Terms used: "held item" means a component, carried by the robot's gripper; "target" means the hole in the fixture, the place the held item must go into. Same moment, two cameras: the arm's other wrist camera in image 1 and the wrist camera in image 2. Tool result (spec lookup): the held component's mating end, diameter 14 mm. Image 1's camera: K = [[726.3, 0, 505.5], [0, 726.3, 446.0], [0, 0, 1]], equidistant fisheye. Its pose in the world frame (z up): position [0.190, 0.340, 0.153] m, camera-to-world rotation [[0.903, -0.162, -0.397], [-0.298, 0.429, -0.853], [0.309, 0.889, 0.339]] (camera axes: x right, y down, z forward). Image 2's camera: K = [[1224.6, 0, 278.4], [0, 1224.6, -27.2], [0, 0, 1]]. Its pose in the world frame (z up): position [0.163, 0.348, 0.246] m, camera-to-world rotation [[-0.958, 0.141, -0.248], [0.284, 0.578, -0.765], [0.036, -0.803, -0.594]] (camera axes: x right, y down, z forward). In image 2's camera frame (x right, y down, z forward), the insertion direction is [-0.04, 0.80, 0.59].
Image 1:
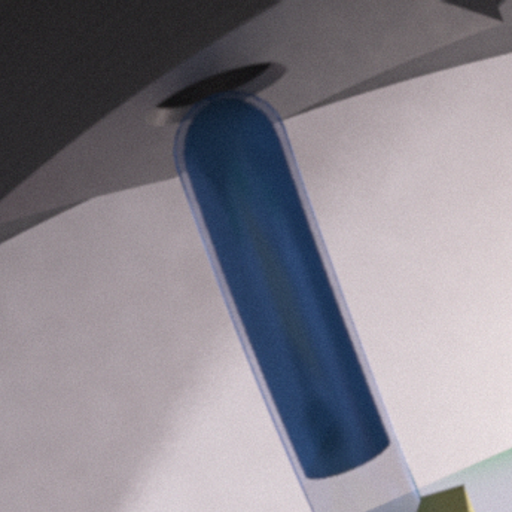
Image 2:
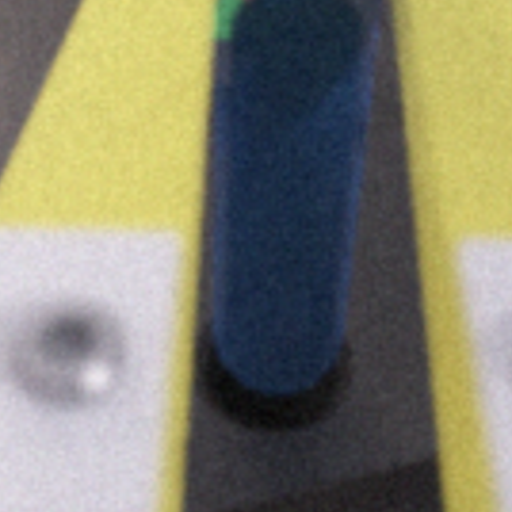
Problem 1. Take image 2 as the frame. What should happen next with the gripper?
It's lined up and straight, so push it straight in.
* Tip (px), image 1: (213, 96)
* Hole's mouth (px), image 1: (216, 94)
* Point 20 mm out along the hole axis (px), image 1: (269, 244)
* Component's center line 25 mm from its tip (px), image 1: (279, 285)
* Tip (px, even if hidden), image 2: (276, 362)
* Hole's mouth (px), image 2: (272, 362)
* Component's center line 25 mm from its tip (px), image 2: (286, 208)
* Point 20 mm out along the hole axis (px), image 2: (278, 240)
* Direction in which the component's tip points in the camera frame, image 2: [-0.04, 0.80, 0.60]
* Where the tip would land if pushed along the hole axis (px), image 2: (276, 363)
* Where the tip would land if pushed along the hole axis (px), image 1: (213, 95)
